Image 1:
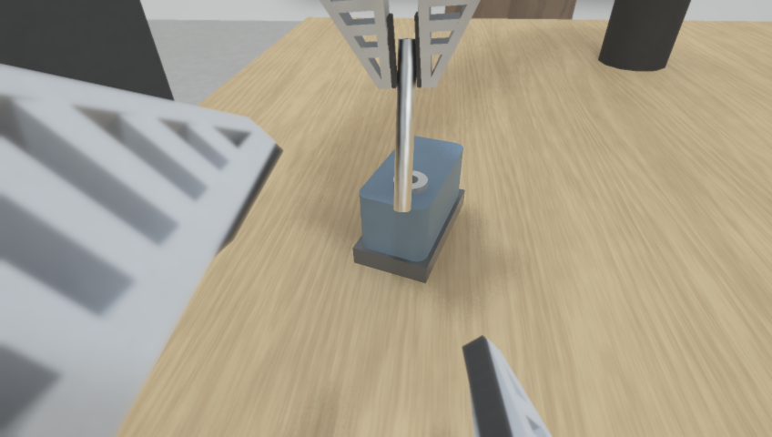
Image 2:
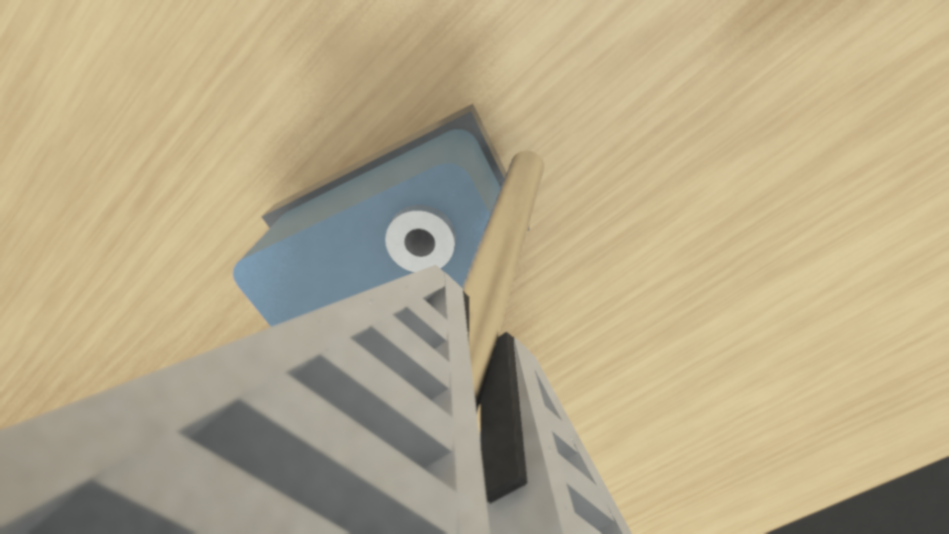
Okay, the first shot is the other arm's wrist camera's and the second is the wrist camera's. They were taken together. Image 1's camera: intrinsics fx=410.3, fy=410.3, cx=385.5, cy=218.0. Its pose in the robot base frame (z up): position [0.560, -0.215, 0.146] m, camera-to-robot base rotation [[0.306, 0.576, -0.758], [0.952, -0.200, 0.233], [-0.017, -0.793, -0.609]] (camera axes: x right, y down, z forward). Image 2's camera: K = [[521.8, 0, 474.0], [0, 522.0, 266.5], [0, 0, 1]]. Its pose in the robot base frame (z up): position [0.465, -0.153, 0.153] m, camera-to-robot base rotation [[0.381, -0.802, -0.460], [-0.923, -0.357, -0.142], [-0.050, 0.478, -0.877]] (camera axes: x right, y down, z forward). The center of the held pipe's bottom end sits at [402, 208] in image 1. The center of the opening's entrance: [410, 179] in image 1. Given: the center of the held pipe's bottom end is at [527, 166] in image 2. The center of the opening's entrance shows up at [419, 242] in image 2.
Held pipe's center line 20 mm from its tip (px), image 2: [509, 218]
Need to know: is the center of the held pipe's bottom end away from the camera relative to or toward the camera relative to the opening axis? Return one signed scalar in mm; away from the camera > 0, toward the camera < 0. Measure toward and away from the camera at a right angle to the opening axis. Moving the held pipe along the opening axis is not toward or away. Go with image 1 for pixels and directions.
-31
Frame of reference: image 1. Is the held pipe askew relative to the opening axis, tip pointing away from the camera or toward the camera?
Toward
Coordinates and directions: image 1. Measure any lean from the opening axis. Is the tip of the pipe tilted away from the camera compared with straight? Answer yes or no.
no
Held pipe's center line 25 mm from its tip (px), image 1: [404, 146]
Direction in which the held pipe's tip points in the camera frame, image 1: [-0.02, 0.92, 0.40]
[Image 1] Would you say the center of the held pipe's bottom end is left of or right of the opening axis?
Left
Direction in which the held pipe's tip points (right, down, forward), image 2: [0.23, -0.60, 0.77]
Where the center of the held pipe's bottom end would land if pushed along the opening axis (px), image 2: [526, 158]
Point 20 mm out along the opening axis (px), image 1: [411, 140]
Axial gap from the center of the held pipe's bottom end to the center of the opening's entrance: 6 mm
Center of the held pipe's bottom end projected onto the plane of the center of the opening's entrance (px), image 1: [402, 220]
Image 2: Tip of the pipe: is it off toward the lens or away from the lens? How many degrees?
Toward the lens, 11°
